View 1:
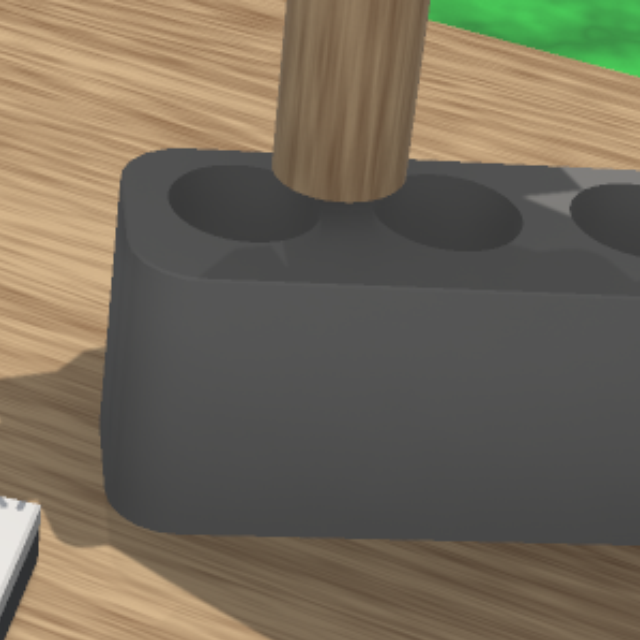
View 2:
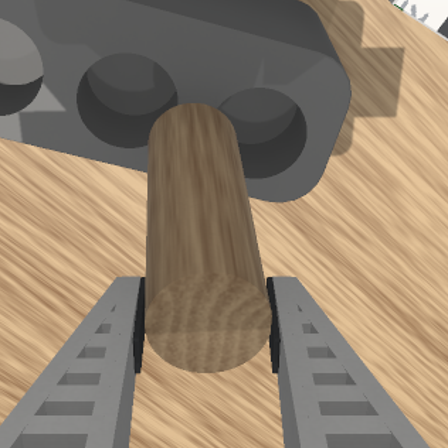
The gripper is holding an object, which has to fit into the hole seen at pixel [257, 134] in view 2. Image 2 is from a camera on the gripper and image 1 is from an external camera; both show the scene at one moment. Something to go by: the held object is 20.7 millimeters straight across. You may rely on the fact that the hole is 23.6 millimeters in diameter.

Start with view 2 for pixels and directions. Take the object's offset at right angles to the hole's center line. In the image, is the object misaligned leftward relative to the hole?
Yes
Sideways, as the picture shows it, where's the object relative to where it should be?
Too far left
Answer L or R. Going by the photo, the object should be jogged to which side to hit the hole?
R
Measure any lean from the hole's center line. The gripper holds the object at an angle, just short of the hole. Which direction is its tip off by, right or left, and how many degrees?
Left, 2 degrees
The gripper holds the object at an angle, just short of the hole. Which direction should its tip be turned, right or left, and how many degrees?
Right, 2 degrees
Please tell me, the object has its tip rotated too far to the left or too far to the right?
Too far to the left.
